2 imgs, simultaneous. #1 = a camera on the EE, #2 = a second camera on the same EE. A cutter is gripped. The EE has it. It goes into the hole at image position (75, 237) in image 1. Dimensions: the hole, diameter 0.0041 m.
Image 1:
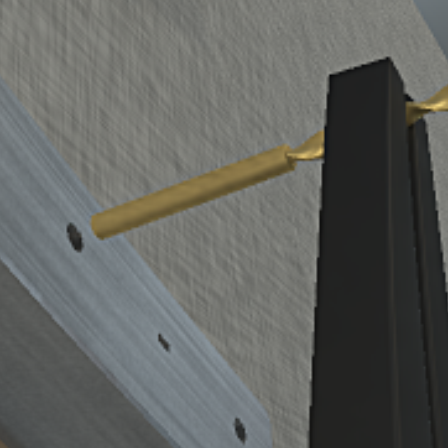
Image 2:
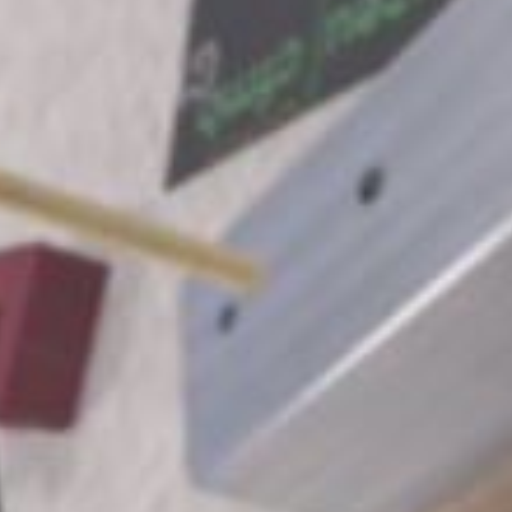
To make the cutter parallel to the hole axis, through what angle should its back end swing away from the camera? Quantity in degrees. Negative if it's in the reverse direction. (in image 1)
0.0
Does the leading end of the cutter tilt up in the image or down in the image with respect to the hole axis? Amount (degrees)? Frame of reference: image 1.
0.0°
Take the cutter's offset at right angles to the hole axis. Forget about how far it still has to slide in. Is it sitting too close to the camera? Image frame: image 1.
Yes
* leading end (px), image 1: (95, 228)
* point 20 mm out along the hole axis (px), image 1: (203, 190)
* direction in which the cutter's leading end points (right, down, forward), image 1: [-0.93, 0.34, 0.13]
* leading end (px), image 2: (252, 275)
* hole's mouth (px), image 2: (370, 184)
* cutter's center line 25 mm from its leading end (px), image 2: (8, 191)
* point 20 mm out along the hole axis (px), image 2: (184, 116)
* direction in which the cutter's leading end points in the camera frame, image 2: [0.90, 0.32, 0.29]
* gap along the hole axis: 8.6 mm
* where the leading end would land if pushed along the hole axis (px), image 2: (331, 302)
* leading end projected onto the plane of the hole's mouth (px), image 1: (39, 248)
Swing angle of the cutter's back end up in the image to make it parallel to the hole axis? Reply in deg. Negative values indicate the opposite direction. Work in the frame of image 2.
0.0
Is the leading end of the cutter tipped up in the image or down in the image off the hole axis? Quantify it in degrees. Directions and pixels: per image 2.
0.0°
